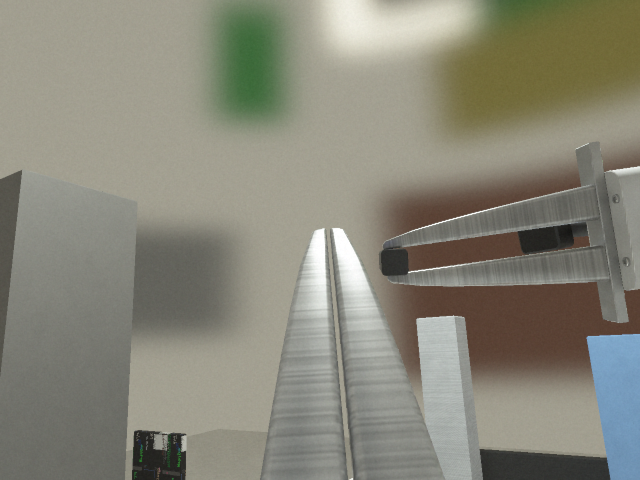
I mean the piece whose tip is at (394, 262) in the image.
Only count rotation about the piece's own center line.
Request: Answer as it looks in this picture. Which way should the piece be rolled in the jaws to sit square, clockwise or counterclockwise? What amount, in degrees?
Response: Counterclockwise, 5°
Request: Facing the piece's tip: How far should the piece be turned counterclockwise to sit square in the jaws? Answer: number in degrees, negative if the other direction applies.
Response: 5
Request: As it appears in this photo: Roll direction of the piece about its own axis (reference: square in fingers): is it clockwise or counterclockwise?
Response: Clockwise
